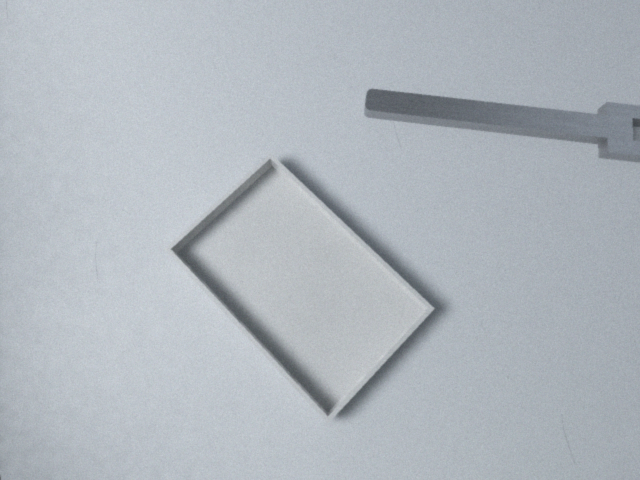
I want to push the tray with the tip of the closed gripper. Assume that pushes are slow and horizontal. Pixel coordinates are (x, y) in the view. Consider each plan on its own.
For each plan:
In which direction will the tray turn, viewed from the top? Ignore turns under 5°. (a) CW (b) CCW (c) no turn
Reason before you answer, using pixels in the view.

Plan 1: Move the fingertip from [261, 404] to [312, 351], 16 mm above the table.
Center of mass: [297, 280]
Looking along the push, its line passes 55 mm right of the center of mass.
Pushing on the right turns it counterclockwise.
Answer: b

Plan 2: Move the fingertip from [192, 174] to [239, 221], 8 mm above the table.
Center of mass: [297, 280]
The line of the push goes through the center of mass.
That leaves almost no lever to turn it.
Answer: c

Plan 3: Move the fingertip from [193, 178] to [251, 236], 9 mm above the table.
Center of mass: [297, 280]
Looking along the push, its line passes 2 mm right of the center of mass.
That leaves almost no lever to turn it.
Answer: c
